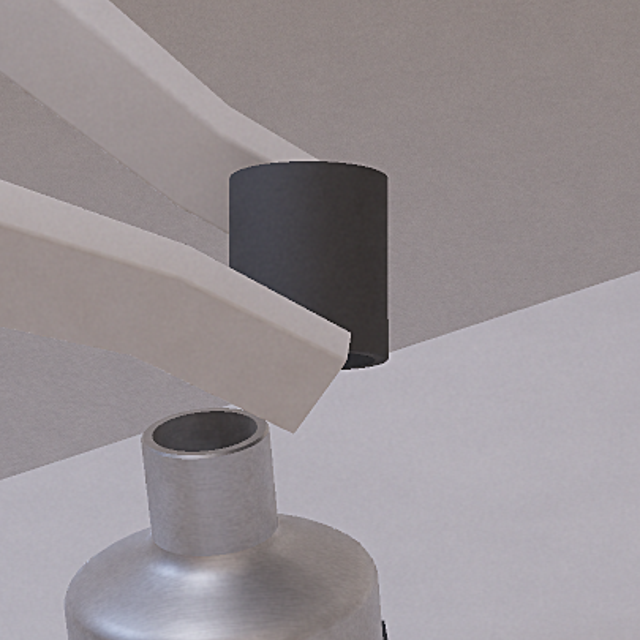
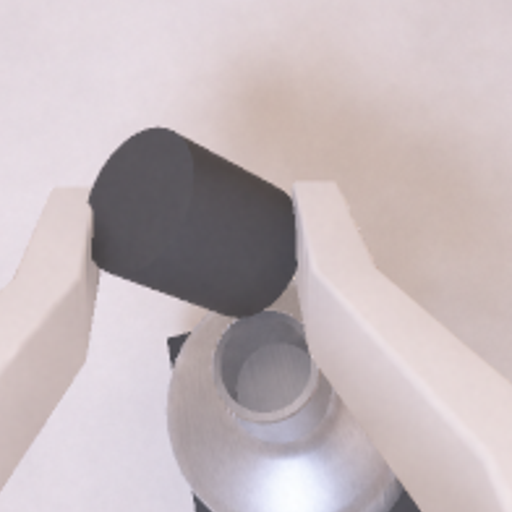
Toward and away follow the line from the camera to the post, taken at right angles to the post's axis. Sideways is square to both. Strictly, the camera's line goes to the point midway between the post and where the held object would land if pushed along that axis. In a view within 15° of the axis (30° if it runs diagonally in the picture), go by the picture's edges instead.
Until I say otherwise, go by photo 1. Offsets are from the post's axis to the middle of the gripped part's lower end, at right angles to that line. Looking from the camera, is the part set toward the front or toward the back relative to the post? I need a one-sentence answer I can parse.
It is set toward the front.
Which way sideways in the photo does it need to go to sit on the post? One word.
left
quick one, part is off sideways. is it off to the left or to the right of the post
to the right
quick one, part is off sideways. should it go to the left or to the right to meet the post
to the left
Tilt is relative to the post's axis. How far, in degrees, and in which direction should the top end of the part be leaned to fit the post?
5° to the left
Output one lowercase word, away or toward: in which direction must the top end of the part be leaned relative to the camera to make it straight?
toward
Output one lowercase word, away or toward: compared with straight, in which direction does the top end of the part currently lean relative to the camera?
away
